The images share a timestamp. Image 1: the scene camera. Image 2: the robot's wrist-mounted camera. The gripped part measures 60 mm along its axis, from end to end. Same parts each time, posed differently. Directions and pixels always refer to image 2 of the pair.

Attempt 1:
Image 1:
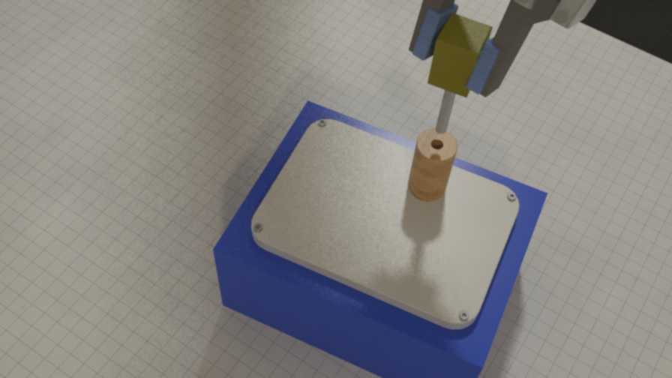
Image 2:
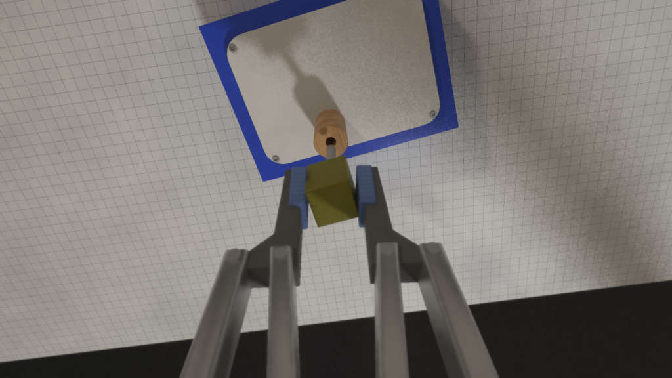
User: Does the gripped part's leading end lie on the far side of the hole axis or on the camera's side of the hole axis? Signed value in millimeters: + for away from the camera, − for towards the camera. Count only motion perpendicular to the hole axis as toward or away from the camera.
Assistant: 0.0

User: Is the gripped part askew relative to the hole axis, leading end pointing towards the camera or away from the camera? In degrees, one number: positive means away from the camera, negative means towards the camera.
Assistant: 0
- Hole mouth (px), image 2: x=330, y=142
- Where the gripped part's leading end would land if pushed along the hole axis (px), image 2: x=330, y=142

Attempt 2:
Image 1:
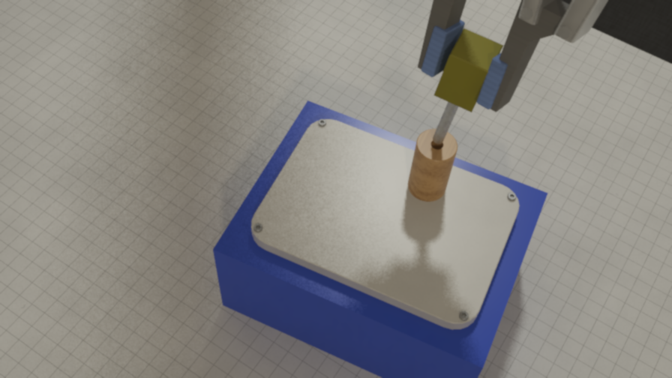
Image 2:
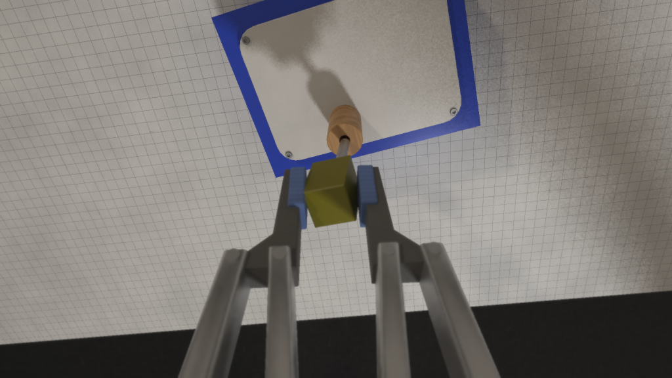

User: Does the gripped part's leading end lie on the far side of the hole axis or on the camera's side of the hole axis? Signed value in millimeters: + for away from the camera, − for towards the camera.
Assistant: 0.0

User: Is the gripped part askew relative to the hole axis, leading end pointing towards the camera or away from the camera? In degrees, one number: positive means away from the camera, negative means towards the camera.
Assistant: -3
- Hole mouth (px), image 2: x=344, y=140
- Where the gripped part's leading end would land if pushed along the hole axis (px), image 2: x=345, y=140

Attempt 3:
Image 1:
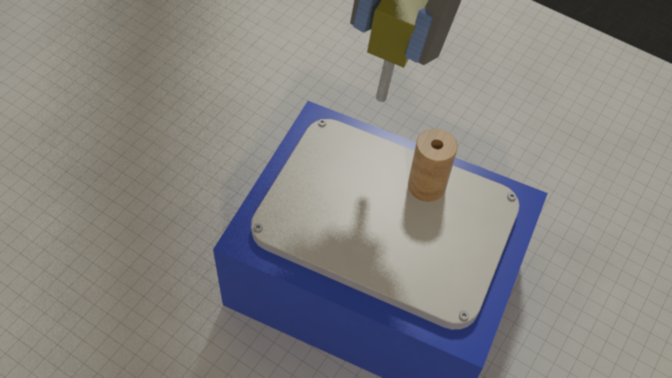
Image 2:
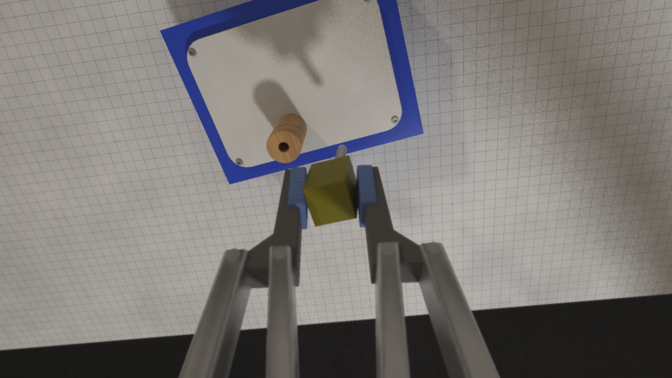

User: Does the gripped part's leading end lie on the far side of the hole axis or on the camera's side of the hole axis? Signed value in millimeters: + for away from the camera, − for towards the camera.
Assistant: -10.4

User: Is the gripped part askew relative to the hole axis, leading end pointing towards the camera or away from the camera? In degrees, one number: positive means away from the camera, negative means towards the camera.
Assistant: -1
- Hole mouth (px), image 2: x=283, y=147
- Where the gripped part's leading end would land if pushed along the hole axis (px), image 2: x=342, y=143
